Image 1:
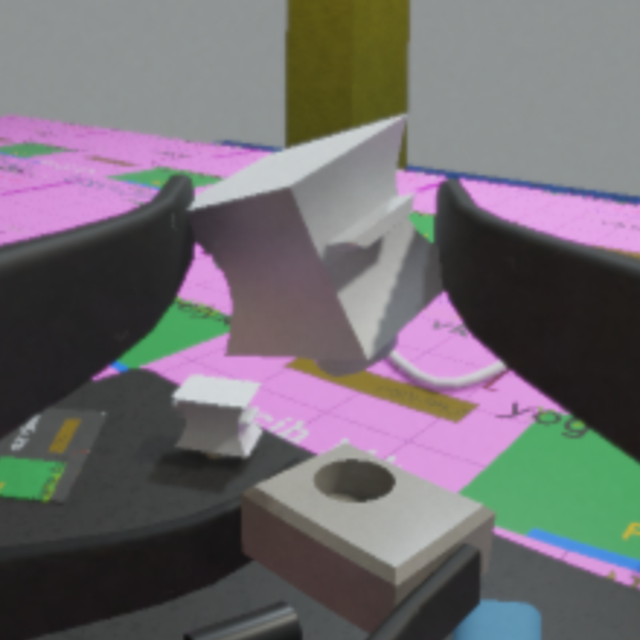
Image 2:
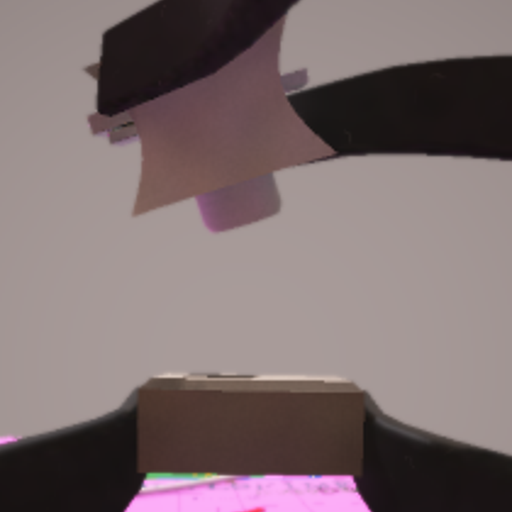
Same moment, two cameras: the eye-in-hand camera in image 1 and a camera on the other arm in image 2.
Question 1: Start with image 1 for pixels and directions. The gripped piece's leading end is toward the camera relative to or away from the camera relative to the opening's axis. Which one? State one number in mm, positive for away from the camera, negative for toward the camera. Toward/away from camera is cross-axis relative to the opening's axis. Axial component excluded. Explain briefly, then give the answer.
Image 1: tip at (361, 354), opening at (354, 480)
Image 2: tip at (245, 221), opening at (220, 376)
Let g be the gap along the axis, d the offset away from image 1's camera, and s the offset to the right in image 1
s ≈ 0.3 mm
In image 1 it looks 21.2 mm out along the axis: 0.84 g + 0.54 d = 21.2
In image 2 it looks 4.0 mm across the axis (right is positive): -0.63 d + 0.78 s = 4.0
Solving: g = 29.1 mm, d = -6.0 mm
=> -6.0

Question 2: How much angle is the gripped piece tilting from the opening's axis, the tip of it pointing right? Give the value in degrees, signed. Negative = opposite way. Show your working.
Tip at (361, 354)
30 mm back along its center line: (288, 194)
If it were straight, that would be at (367, 179)
The difference has a component of 78.5 px left
At about 6.27 px/mm, that's 78.5 / 6.27 = 12.5 mm
Its tail end leans asin(12.5 / 30) = 25° that way, so its tip points right
=> 25

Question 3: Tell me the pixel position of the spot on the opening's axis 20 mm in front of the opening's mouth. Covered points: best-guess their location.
(358, 386)

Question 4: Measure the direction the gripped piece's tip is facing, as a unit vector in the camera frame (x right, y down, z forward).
[0.40, 0.91, 0.12]

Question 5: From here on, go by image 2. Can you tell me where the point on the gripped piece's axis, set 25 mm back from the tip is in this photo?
(205, 94)

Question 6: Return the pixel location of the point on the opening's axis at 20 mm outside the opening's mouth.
(222, 271)

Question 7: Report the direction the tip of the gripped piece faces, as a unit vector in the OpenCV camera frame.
[0.30, 0.91, 0.29]

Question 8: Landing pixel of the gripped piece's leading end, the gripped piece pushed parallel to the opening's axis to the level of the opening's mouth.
(242, 377)

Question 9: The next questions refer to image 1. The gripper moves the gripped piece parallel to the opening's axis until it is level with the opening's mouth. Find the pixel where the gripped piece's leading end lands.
(355, 497)
